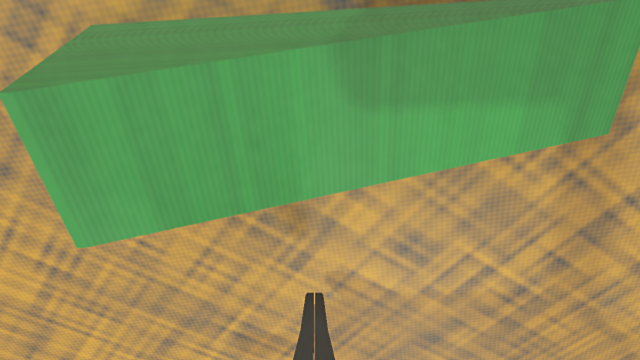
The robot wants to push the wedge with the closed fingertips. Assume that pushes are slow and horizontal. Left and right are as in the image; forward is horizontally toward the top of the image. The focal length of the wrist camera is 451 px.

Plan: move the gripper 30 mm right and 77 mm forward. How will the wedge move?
It slides, and turns counterclockwise by about 30° (seen from above).
